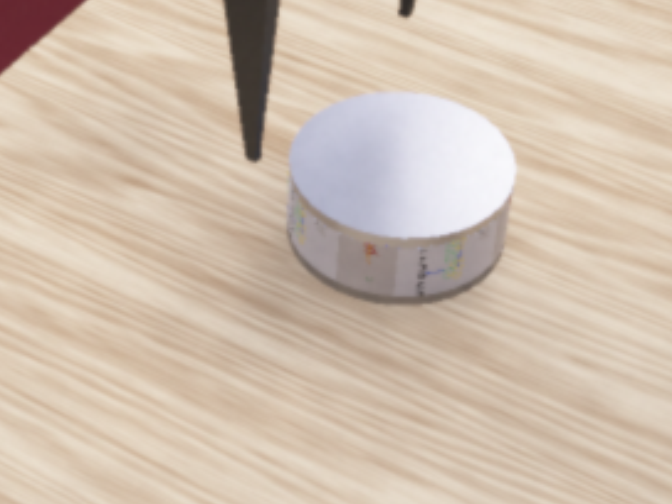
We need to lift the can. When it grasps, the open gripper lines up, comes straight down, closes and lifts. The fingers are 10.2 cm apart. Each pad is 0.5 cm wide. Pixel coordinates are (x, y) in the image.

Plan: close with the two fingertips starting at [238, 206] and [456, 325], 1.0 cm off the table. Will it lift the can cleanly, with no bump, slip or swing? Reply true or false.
false
